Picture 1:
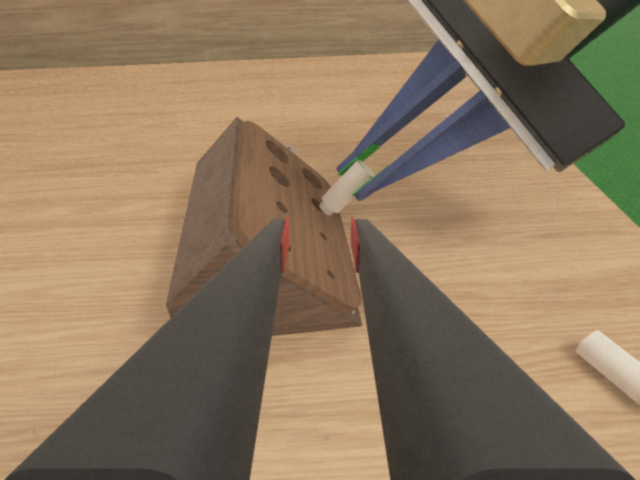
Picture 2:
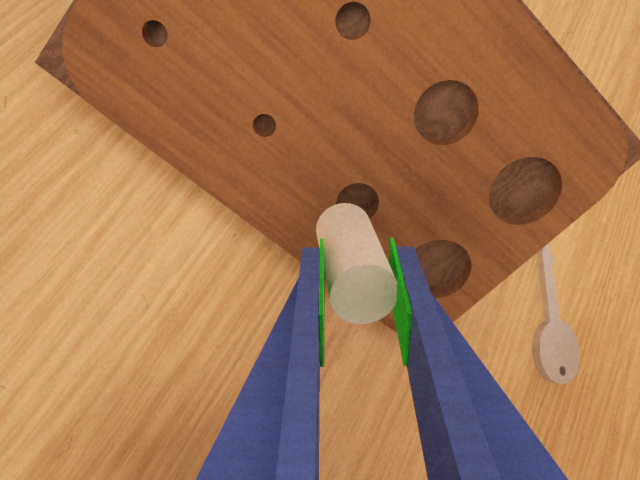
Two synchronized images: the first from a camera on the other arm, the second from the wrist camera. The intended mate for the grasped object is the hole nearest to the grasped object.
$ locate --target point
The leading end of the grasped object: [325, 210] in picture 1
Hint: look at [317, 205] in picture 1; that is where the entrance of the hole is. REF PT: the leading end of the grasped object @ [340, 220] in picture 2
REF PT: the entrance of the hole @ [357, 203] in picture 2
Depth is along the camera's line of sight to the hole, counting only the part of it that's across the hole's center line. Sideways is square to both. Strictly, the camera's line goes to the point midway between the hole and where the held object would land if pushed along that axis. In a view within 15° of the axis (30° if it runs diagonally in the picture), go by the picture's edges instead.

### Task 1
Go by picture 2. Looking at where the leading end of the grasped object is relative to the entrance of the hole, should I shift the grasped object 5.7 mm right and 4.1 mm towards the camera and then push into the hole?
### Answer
Not yet. Tilt the grasped object's tail end 3.4° left, pivoting on its tip. Then make that move, and guide it straight in.
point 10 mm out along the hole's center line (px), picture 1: [327, 195]
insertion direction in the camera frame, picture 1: [-0.70, 0.60, 0.39]
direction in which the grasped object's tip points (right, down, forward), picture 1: [-0.65, 0.65, 0.40]
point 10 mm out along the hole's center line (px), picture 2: [361, 218]
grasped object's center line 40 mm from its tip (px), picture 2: [364, 294]
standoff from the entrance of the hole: 0.5 mm
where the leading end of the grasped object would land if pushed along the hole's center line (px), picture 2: [340, 220]
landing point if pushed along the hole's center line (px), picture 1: [324, 210]
